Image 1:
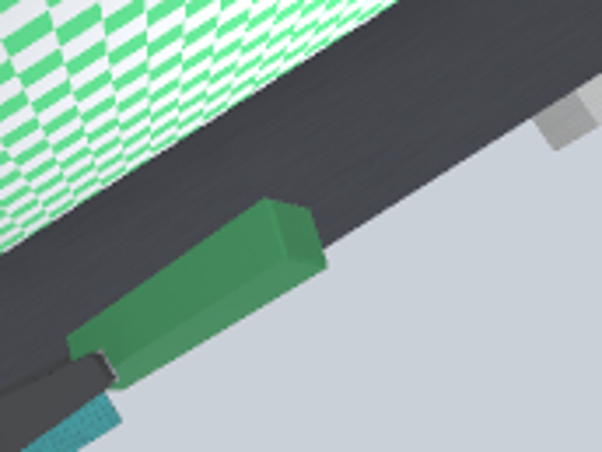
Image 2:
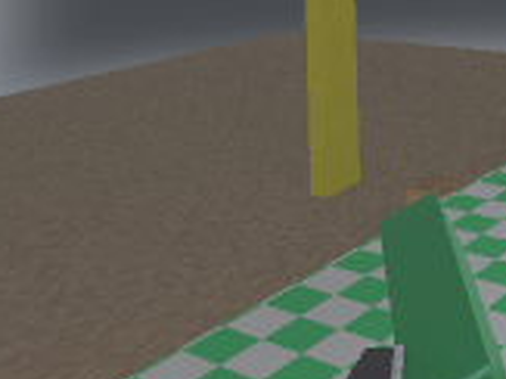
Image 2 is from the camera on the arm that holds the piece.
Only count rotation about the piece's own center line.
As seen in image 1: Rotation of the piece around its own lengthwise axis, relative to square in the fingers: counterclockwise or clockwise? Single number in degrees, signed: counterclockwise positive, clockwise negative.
-28
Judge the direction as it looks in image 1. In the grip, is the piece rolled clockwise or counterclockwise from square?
Clockwise
